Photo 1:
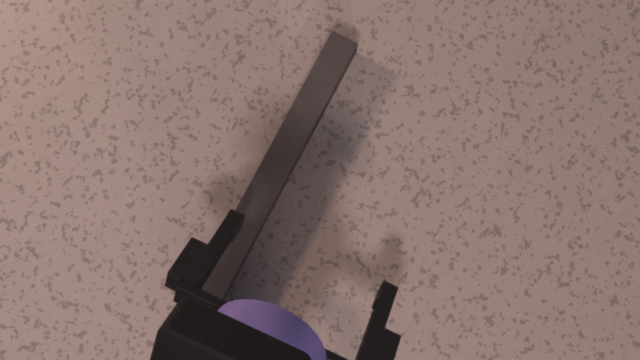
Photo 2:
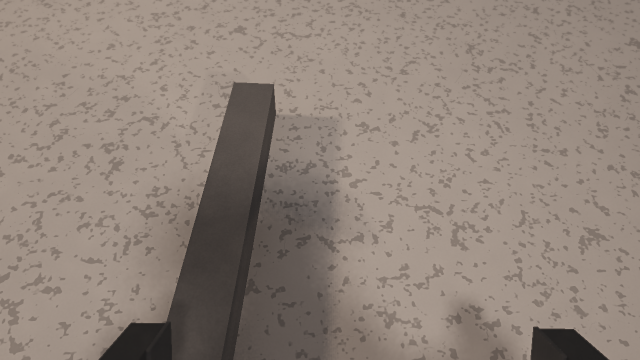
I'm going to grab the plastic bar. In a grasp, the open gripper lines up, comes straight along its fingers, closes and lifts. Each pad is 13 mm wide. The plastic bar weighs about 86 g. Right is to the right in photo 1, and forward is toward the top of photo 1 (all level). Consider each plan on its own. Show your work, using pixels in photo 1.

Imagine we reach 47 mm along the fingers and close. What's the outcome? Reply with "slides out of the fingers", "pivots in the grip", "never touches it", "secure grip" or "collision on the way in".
Open fingertips: (270, 177) and (398, 236)
Their height above the table: 16 mm
Way in: a finger hits the plastic bar at (260, 194).
Answer: collision on the way in

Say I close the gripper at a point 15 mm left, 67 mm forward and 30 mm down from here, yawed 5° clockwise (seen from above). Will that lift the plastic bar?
Open fingertips: (231, 124) and (351, 193)
Their height above the table: 16 mm
Way in: clear.
The fingers overlap it by 15 mm from their tips.
Width at the pads: 20 mm
Once gripped, the pads press on it head-on.
Weight: about 86 g
Center of mass: (275, 169)
The pads can hold that.
Answer: Yes

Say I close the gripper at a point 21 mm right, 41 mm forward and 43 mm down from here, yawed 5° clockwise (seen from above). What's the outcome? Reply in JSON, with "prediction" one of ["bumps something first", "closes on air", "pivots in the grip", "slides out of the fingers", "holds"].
Open fingertips: (283, 163) and (401, 231)
Their height above the table: 4 mm
Way in: a finger hits the plastic bar at (259, 194).
Answer: {"prediction": "bumps something first"}
